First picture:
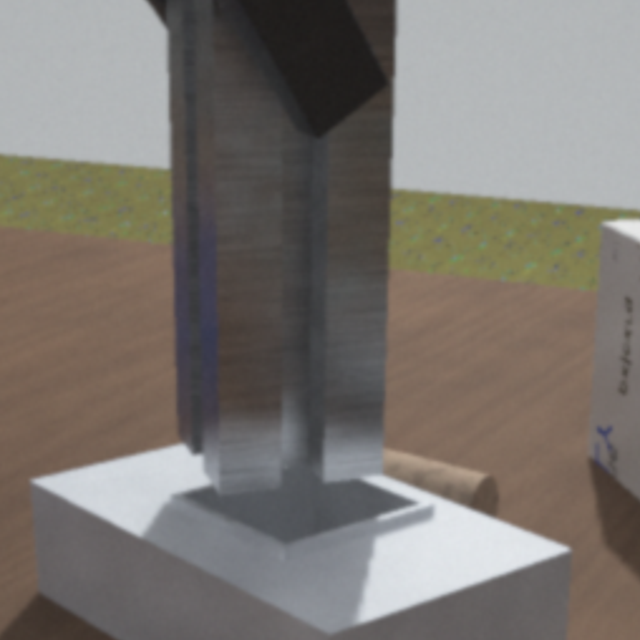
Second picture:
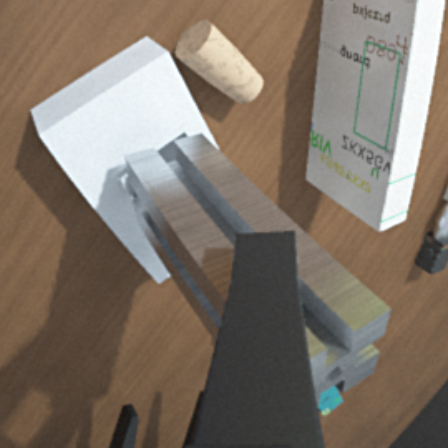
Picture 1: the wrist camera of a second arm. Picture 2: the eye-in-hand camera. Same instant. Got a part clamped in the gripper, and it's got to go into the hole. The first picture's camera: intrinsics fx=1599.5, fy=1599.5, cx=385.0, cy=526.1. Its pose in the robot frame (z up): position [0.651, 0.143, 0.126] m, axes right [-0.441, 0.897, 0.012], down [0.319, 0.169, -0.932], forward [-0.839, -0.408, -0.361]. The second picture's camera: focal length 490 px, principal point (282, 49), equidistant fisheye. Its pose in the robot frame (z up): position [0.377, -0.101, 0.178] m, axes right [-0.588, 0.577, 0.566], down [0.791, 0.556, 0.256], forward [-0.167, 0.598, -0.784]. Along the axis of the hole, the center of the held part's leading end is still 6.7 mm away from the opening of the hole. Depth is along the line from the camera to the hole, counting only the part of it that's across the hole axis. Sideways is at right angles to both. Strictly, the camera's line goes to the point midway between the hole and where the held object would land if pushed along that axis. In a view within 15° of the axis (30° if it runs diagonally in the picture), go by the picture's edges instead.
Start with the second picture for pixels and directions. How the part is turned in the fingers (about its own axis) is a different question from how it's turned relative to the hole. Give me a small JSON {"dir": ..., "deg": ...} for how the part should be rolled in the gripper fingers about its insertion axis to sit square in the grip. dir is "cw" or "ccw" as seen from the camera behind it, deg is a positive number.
{"dir": "ccw", "deg": 5}
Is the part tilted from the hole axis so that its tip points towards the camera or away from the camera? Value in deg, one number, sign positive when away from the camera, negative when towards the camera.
-3
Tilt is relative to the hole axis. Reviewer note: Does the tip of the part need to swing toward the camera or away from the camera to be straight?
The tip needs to swing 3° away from the camera.
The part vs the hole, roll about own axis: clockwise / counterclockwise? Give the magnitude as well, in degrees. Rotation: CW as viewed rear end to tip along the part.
20° clockwise
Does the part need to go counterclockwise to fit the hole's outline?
Yes
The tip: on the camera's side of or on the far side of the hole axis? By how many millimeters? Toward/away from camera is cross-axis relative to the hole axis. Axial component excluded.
7.2 mm to the camera's side
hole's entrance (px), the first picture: (301, 499)
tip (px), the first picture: (277, 454)
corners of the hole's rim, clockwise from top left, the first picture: (181, 495), (314, 460), (422, 503), (286, 544)
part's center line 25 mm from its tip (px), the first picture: (277, 323)
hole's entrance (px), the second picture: (169, 182)
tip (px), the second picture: (168, 178)
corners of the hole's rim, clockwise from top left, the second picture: (116, 177), (185, 131), (216, 186), (155, 230)
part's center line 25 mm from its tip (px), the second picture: (198, 216)
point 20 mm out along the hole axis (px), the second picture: (191, 209)
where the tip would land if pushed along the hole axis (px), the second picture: (161, 169)
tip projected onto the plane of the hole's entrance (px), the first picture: (277, 488)
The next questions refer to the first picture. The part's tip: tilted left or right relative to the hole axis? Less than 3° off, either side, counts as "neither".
neither
